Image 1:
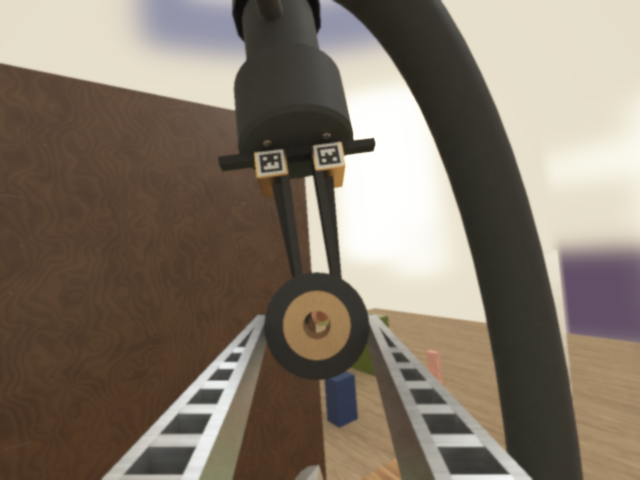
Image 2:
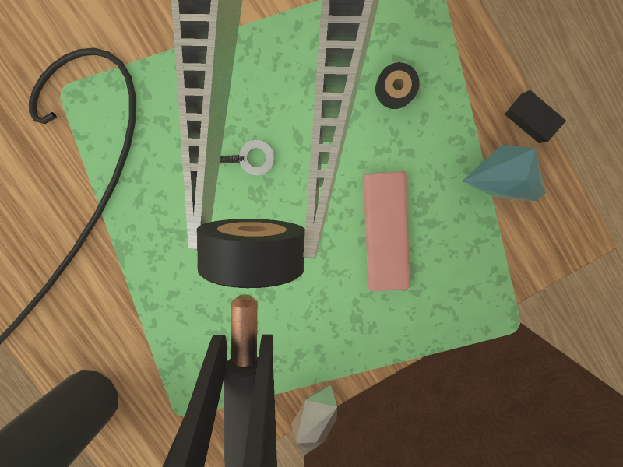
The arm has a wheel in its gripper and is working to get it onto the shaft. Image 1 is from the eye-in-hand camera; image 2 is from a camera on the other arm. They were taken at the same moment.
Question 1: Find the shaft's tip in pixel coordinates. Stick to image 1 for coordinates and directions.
[322, 315]

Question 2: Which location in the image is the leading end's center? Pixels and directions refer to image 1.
[316, 319]

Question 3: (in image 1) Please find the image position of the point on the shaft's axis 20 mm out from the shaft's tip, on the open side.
[323, 320]

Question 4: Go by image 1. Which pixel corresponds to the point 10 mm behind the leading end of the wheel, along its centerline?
[316, 323]

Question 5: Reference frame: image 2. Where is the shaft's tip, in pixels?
[244, 297]

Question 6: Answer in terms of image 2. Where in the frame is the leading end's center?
[251, 270]

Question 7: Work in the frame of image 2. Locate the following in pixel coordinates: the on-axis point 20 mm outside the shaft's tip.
[244, 244]

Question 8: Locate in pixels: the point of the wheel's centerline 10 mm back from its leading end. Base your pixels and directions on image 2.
[252, 243]

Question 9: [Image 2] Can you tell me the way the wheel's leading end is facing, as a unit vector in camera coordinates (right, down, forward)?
[-0.04, 0.98, 0.22]

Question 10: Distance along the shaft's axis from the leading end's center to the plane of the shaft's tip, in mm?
10.4 mm

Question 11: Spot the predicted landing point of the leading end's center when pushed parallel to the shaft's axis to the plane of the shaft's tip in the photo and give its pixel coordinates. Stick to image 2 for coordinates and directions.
[251, 297]

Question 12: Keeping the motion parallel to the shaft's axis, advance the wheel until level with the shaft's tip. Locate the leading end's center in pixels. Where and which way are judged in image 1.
[316, 317]
